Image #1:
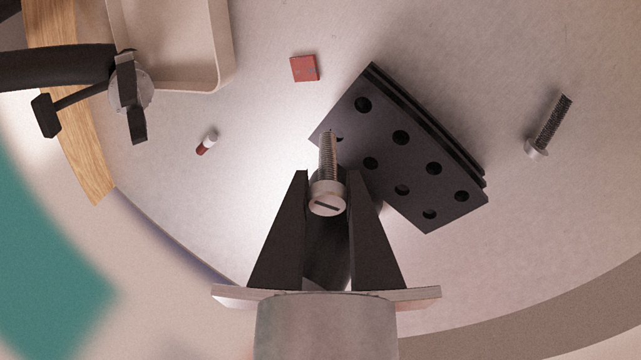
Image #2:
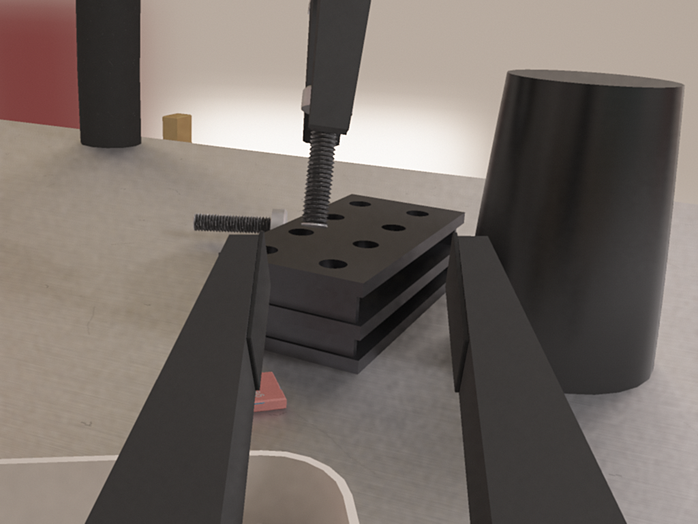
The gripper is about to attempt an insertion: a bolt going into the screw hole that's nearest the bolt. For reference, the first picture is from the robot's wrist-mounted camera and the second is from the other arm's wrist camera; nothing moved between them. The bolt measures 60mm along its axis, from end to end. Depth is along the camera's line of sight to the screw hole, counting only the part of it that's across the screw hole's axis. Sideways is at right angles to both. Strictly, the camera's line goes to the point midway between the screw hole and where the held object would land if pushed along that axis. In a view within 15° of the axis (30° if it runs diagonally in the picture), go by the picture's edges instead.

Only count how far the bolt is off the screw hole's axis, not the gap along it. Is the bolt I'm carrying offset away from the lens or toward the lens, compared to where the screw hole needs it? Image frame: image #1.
It's offset toward the lens.
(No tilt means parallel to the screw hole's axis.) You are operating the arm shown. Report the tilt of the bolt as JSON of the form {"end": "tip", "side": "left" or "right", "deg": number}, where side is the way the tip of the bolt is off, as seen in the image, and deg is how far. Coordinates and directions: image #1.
{"end": "tip", "side": "left", "deg": 21}
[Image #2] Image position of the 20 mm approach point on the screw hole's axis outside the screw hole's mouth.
(335, 220)
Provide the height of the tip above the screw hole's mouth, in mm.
17.1
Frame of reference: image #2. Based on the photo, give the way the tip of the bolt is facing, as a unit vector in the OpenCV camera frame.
[-0.11, 0.99, -0.06]
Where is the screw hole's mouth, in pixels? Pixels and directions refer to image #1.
(335, 135)
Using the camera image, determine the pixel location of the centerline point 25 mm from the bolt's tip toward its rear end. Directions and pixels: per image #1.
(327, 161)
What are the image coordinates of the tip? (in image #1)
(327, 136)
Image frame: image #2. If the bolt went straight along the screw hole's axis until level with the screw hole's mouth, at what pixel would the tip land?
(312, 263)
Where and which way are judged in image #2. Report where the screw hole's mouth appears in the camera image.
(333, 263)
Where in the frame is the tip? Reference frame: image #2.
(314, 226)
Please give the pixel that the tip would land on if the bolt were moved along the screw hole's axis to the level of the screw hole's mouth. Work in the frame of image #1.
(335, 125)
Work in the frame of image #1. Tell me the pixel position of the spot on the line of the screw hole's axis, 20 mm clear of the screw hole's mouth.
(326, 149)
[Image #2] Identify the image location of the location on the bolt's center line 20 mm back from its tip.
(319, 180)
